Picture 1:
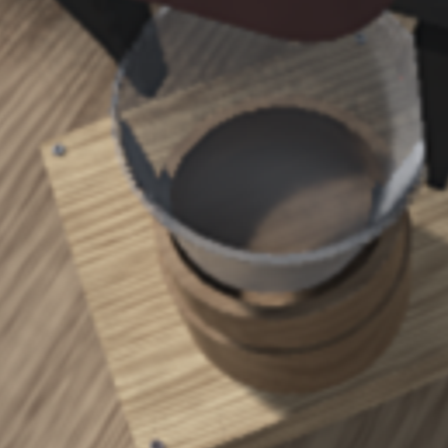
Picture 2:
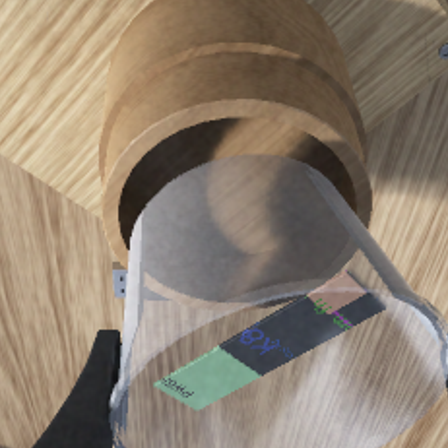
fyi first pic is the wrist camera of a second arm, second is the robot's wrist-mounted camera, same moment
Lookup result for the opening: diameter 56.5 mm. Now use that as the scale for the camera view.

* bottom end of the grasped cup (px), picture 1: (271, 193)
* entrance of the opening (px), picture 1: (276, 200)
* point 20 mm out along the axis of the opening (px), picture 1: (268, 160)
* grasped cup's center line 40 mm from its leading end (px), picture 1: (275, 118)
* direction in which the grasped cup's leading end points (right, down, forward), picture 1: [-0.09, 0.47, 0.88]
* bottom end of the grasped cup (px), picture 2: (239, 245)
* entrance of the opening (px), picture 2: (238, 222)
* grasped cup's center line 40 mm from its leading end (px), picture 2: (279, 383)
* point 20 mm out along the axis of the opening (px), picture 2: (243, 283)
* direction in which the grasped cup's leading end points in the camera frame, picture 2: [-0.21, -0.79, 0.57]
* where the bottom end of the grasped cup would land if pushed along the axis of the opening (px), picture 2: (238, 227)
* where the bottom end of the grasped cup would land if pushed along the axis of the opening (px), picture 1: (273, 205)
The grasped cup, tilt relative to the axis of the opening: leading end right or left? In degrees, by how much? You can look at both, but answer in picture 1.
left, 6°
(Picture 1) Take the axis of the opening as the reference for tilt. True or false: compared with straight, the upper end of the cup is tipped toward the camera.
True
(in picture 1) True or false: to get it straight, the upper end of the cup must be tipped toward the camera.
False
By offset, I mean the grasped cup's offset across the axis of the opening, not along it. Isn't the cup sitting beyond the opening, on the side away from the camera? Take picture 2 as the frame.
Yes
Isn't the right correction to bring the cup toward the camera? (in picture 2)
Yes
